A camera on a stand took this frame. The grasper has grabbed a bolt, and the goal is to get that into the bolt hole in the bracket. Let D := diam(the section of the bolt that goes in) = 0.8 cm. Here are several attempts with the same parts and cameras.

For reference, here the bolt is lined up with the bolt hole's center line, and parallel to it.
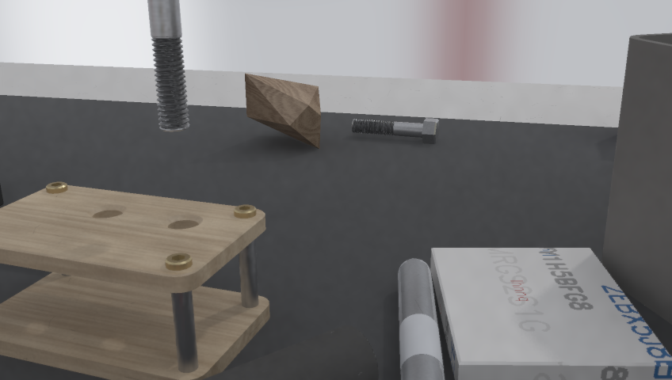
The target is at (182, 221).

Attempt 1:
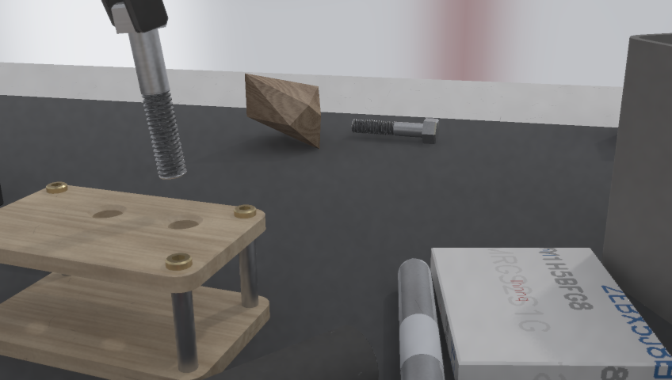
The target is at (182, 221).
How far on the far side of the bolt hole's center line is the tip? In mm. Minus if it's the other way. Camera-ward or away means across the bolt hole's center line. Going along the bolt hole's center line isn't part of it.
8

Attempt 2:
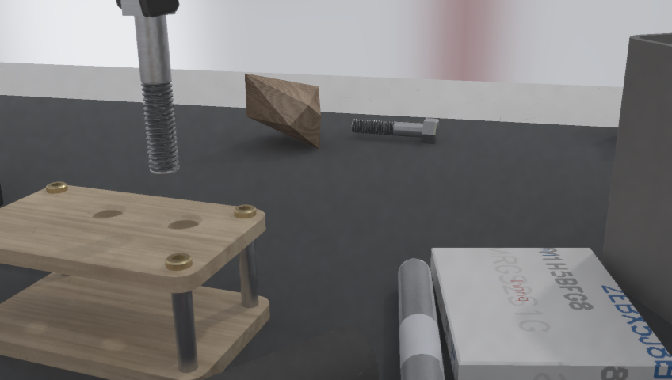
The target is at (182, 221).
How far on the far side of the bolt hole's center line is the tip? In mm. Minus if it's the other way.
-1

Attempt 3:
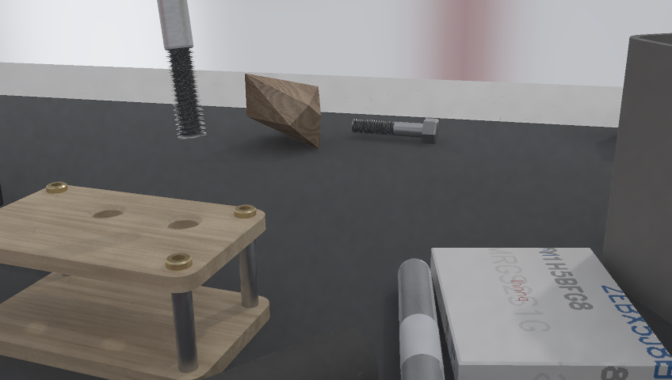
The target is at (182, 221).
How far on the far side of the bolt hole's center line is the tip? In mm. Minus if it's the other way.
4

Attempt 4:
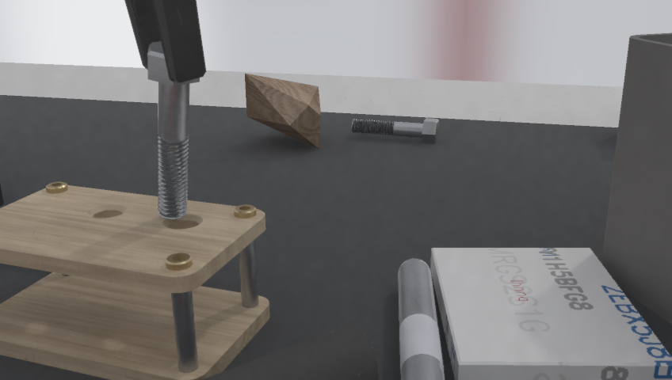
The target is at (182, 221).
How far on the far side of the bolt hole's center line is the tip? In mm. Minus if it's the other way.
3

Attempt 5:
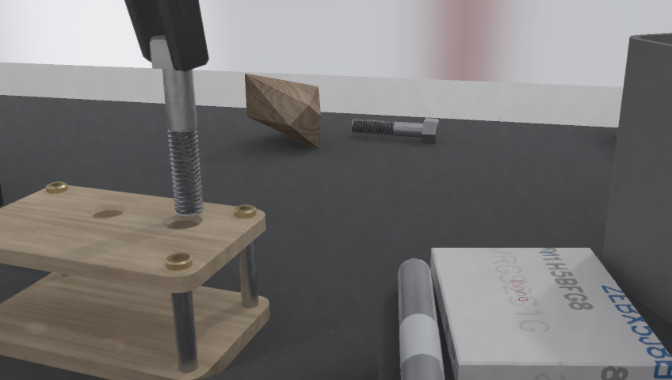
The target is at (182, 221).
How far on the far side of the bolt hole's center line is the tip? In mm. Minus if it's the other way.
1

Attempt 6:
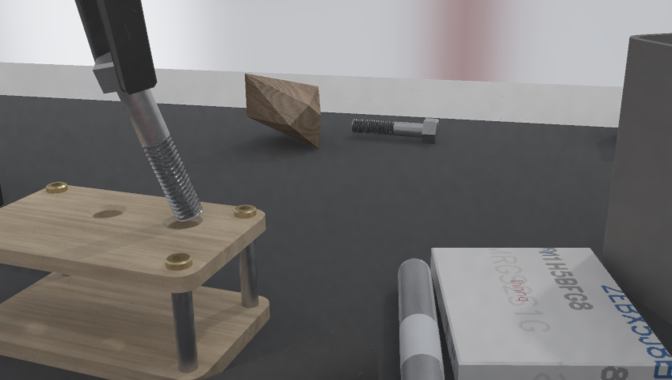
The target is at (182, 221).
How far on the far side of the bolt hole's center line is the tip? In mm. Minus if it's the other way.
0

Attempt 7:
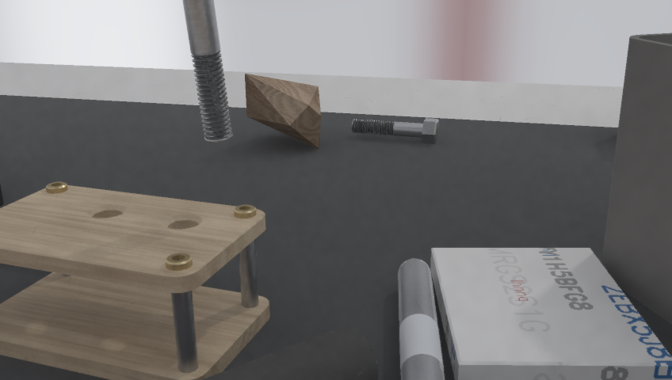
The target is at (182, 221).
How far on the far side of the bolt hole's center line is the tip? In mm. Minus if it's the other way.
4
